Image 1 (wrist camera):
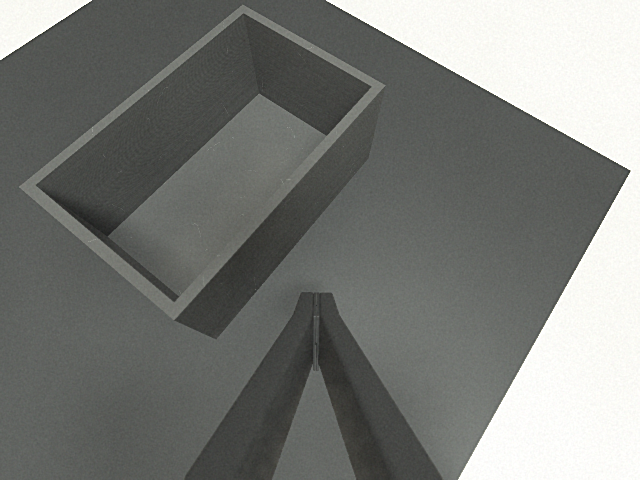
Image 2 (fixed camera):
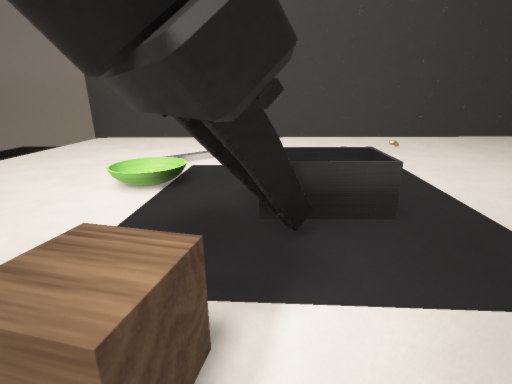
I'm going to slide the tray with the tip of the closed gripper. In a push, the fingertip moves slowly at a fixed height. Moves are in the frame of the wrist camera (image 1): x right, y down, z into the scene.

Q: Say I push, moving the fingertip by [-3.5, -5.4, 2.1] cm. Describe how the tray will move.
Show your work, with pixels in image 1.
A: The push goes from [316, 317] to [242, 193].
In image 1, it goes mostly up.
The center of mass is at [232, 176]. Projected to the push's height, it's at [234, 182].
The push's line passes through the center of mass.
Pushing up, through the center of mass, slides it with almost no turn.
Answer: It slides along with almost no turn.
